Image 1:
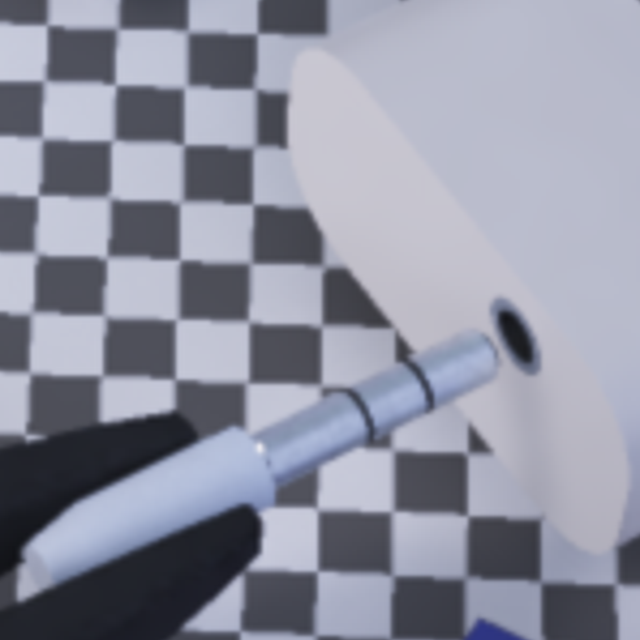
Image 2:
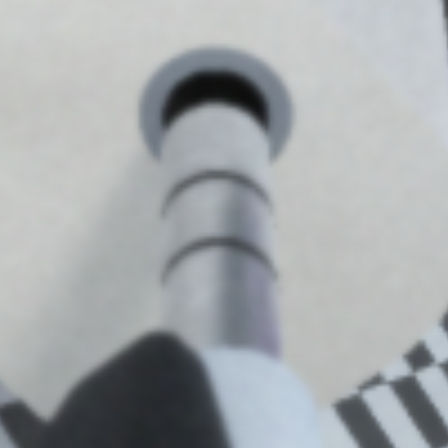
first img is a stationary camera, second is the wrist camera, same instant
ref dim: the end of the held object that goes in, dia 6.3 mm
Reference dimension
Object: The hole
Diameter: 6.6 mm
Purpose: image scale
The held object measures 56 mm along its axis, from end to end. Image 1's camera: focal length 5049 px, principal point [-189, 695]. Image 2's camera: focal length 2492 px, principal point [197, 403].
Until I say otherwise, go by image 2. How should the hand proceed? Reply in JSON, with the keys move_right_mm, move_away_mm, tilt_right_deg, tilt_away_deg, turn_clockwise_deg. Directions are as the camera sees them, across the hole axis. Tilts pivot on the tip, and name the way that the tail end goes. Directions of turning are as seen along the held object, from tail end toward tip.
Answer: {"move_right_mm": 0.0, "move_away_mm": 0.0, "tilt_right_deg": -1, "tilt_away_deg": 2, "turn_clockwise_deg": 0}
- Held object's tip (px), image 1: [487, 350]
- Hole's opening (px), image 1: [516, 336]
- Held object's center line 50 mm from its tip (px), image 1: [89, 547]
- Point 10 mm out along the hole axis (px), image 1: [438, 376]
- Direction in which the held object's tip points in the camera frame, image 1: [0.86, -0.43, 0.27]
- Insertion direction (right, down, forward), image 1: [0.86, -0.45, 0.23]
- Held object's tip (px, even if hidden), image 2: [215, 146]
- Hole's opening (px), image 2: [215, 116]
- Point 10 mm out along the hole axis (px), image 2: [213, 200]
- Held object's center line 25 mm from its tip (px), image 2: [222, 373]
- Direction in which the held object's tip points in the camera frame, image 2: [-0.01, -0.55, 0.83]
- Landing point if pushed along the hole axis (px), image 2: [215, 116]
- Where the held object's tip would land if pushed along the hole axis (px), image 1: [516, 336]
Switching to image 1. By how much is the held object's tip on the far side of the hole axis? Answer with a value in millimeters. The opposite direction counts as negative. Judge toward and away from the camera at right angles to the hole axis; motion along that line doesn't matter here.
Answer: 0.0
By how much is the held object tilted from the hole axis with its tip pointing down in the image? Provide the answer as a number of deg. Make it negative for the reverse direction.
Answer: 1.2
